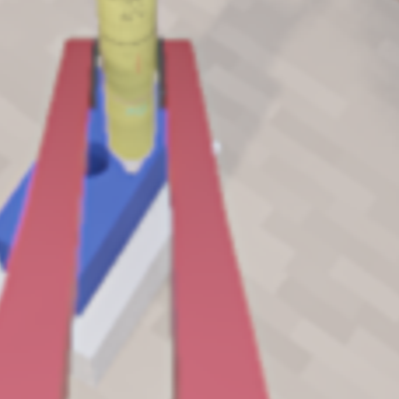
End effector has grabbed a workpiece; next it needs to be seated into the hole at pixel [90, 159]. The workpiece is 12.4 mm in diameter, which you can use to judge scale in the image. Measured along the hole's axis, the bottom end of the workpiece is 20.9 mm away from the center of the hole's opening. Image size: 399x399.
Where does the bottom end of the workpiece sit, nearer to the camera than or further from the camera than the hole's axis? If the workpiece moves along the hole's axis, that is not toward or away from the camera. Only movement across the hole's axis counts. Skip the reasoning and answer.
nearer
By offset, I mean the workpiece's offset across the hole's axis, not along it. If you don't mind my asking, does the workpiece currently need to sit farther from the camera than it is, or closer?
farther
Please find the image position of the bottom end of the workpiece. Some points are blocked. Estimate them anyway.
[132, 174]
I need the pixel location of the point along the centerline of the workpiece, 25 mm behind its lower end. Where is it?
[131, 137]
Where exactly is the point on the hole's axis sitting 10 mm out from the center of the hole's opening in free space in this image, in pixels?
[89, 145]
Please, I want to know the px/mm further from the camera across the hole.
2.8
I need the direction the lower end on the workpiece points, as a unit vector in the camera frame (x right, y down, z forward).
[0.10, 0.48, 0.87]
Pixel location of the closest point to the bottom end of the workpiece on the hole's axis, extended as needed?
[87, 128]
